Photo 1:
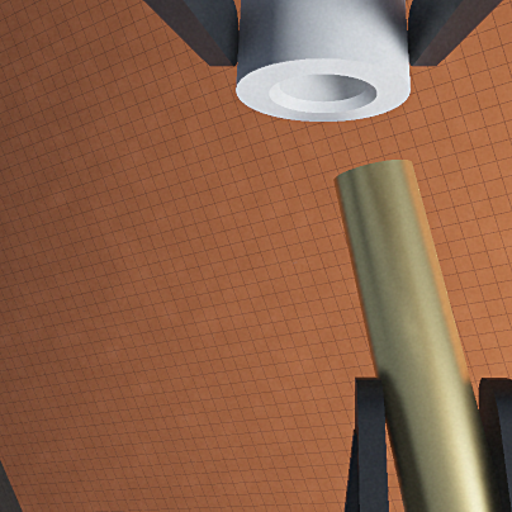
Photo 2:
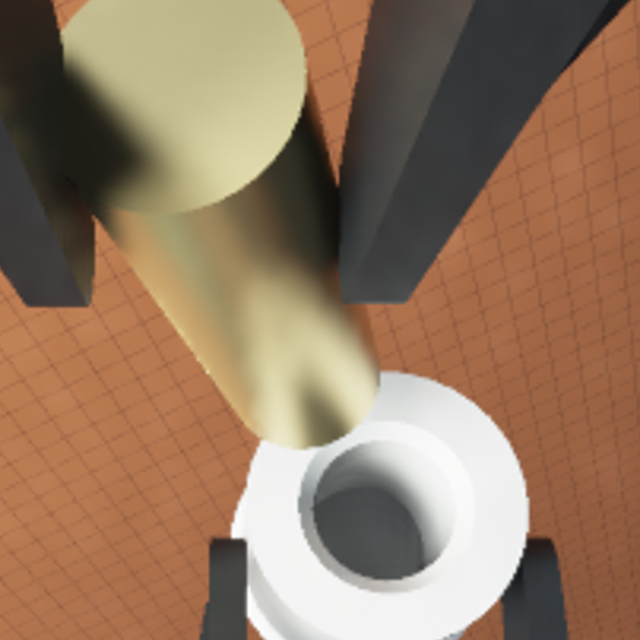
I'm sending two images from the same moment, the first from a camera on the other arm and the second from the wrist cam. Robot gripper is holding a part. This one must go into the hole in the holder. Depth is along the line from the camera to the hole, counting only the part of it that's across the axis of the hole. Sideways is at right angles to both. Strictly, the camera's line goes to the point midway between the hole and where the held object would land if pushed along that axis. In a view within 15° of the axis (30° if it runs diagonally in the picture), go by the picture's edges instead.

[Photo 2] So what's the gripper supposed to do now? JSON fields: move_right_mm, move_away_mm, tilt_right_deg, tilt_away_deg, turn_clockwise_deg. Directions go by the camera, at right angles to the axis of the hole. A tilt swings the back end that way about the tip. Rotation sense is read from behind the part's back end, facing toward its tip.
{"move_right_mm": 13.5, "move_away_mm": -7.2, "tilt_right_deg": 10, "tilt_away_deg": 6, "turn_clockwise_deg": 0}
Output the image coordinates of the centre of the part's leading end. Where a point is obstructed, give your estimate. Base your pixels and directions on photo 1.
x=372, y=172
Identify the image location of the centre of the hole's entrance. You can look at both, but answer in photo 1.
x=323, y=95
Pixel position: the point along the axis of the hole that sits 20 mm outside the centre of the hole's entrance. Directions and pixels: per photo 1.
x=323, y=202
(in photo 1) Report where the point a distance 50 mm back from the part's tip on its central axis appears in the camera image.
x=439, y=450
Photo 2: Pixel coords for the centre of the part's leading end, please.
x=303, y=374
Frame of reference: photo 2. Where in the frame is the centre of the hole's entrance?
x=386, y=506
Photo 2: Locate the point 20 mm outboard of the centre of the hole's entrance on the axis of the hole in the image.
x=413, y=461
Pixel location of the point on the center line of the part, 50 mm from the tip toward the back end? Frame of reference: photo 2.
x=202, y=155
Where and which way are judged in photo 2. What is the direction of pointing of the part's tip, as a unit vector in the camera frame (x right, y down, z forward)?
[0.19, 0.20, 0.96]
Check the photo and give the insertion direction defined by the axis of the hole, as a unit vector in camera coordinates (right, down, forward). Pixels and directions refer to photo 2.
[-0.01, 0.23, 0.97]
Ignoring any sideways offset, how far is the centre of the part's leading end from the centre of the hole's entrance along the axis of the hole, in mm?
12 mm
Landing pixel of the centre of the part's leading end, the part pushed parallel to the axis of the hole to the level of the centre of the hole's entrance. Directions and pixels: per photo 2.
x=296, y=409
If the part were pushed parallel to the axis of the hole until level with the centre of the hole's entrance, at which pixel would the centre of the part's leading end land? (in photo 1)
x=370, y=115
